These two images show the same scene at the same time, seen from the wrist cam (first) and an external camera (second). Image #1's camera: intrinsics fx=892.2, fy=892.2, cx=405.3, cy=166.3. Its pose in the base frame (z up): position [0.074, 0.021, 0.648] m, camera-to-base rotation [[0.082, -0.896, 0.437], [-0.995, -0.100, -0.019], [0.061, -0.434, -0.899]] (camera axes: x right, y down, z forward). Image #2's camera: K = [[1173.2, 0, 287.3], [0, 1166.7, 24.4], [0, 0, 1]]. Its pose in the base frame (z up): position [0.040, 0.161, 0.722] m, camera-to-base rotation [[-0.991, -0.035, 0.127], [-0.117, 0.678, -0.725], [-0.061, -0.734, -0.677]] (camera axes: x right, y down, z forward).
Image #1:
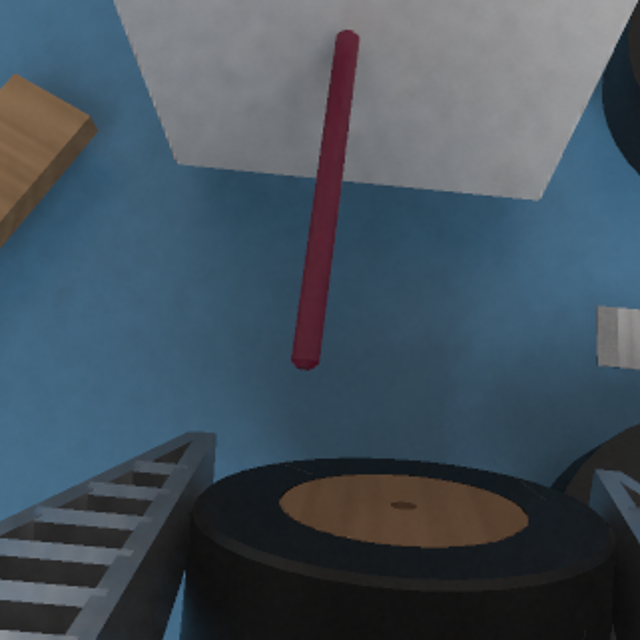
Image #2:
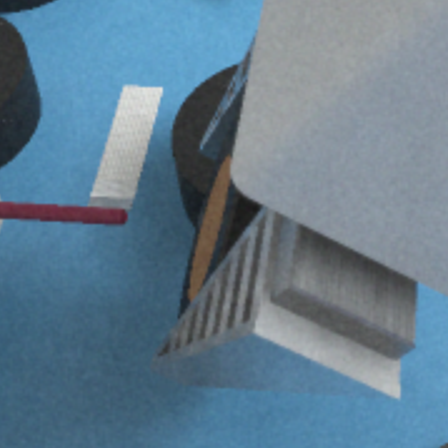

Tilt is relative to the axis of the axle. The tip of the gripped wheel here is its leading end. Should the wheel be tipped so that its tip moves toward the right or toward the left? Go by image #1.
Its tip should move toward the right.

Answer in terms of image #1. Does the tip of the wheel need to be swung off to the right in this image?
Yes.

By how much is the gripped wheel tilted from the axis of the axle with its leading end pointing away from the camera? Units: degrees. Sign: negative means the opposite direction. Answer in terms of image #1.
-20

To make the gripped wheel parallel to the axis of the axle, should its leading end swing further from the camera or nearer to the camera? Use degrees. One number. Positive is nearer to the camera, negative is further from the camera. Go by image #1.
-20

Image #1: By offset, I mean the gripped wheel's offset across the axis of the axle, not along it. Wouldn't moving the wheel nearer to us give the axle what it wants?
Yes
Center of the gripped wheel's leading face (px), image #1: (403, 505)
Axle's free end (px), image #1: (304, 368)
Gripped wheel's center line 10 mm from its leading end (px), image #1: (398, 587)
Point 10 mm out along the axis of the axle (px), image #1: (292, 460)
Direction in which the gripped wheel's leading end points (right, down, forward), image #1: [0.07, -0.99, 0.10]
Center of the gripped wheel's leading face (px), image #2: (209, 227)
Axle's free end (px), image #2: (126, 217)
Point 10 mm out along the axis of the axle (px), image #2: (178, 220)
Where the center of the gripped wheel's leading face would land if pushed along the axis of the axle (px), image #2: (154, 224)
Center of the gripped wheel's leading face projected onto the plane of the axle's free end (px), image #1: (411, 412)

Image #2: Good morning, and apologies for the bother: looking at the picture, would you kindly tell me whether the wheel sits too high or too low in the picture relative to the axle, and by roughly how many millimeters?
Too low, by 1.1 mm

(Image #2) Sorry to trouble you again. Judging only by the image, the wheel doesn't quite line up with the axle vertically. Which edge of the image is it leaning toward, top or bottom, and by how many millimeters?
Bottom, 1.1 mm
